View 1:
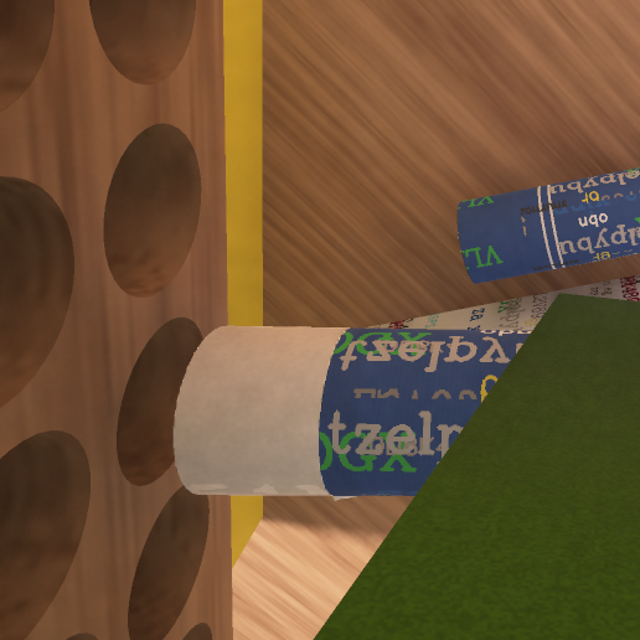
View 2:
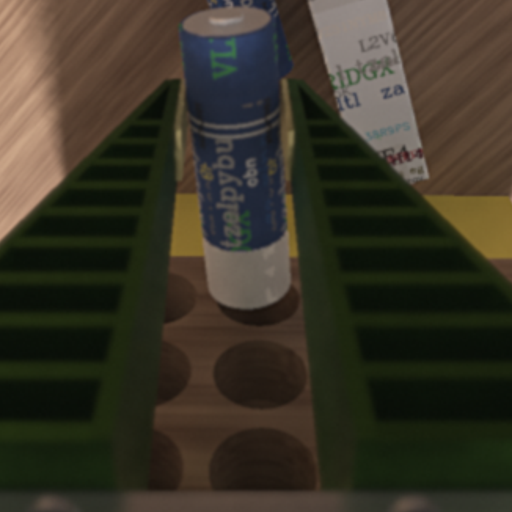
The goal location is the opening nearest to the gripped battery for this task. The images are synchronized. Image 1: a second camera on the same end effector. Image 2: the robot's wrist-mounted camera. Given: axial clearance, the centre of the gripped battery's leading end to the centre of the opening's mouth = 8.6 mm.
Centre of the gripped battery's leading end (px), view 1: (213, 407)
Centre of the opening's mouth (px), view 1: (166, 398)
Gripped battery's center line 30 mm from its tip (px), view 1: (445, 410)
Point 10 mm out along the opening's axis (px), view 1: (240, 405)
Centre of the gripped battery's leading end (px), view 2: (249, 282)
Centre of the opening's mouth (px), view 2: (258, 298)
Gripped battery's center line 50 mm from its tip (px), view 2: (233, 104)
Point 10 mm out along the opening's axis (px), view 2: (258, 267)
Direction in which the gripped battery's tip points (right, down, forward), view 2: [0.08, 0.90, 0.43]
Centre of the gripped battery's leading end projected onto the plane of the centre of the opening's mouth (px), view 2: (248, 309)
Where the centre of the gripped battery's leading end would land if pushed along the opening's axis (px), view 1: (145, 401)
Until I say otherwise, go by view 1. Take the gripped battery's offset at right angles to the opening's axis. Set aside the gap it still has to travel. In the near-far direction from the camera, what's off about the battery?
It's too near the camera.
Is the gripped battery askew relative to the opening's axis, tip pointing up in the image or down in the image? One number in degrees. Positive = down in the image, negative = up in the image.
4
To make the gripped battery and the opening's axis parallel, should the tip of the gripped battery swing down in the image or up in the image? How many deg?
Up, 4°
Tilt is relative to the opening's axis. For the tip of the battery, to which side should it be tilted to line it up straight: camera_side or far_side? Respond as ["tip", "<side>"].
["tip", "camera_side"]
